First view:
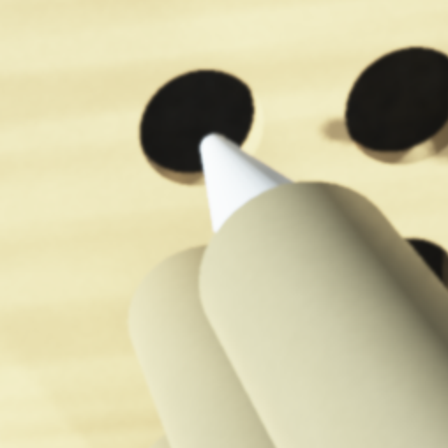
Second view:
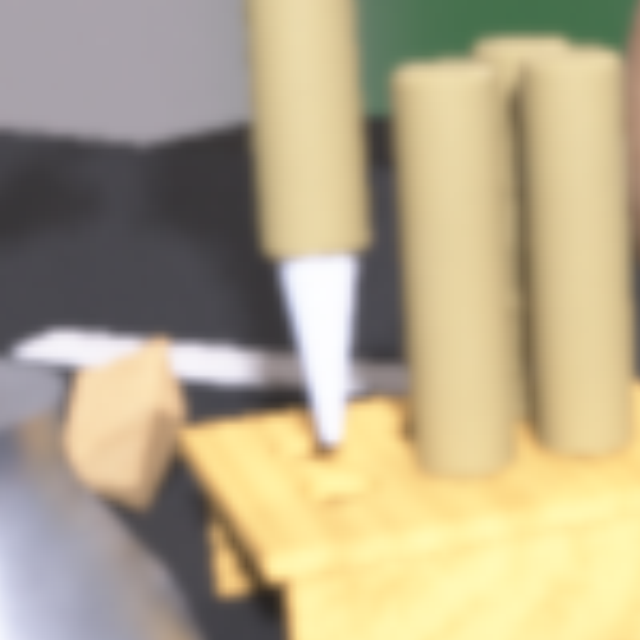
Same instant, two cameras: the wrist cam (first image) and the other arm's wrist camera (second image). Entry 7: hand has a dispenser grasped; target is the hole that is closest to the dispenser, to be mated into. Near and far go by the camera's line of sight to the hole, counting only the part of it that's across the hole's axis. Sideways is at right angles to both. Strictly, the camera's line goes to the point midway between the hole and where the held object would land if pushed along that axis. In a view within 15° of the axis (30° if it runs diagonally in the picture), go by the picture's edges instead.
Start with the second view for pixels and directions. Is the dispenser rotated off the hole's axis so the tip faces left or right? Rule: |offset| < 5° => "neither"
neither

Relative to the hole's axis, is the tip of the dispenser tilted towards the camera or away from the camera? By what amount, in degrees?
1° towards

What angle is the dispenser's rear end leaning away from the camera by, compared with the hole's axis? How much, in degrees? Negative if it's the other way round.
1

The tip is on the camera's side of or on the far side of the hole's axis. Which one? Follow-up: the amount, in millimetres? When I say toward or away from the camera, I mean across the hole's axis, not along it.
0.5 mm to the camera's side
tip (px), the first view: [214, 146]
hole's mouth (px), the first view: [200, 128]
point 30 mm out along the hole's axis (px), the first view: [271, 248]
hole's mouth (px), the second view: [341, 487]
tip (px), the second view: [331, 438]
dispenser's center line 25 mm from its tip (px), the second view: [318, 273]
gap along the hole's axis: 7.9 mm
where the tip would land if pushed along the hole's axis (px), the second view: [335, 488]
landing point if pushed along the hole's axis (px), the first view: [197, 118]
